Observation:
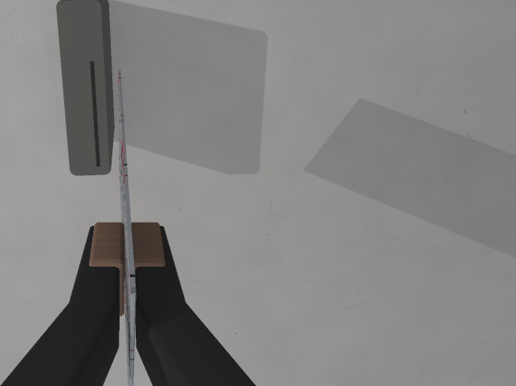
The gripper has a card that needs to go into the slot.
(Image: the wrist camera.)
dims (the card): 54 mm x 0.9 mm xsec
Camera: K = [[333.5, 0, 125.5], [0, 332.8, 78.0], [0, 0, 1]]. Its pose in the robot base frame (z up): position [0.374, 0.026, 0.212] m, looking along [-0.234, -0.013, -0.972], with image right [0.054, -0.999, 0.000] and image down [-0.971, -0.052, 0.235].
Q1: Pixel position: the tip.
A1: (119, 124)
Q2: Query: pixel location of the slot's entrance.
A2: (95, 116)
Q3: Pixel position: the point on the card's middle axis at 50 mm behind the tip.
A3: (124, 221)
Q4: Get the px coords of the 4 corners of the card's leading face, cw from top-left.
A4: (118, 72), (120, 72), (121, 168), (119, 168)
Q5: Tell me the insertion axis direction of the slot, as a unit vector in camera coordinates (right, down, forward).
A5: [0.00, -0.23, 0.97]
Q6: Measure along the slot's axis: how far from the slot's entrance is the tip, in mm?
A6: 18.7 mm
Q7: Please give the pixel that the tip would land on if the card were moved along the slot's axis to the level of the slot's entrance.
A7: (120, 110)
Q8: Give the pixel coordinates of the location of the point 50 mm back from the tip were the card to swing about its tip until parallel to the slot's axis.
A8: (116, 187)
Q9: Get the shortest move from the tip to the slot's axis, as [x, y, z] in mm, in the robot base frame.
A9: [-3.6, 12.3, 0.0]
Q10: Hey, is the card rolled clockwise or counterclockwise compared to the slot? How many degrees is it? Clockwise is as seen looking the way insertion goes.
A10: Clockwise, 2°
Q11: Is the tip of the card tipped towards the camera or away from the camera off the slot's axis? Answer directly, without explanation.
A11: Towards
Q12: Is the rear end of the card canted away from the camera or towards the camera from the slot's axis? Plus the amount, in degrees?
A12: Away, 14°
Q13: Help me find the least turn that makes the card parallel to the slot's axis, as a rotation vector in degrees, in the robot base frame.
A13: [-3, 15, 0]
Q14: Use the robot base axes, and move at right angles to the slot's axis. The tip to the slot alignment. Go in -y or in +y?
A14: +y
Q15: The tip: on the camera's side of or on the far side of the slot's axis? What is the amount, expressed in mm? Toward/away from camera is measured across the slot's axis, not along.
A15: Camera's side, 4.9 mm
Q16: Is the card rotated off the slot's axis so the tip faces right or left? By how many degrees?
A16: Left, 5°
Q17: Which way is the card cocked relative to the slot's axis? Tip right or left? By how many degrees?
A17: Left, 5°
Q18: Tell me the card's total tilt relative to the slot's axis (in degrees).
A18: 15°
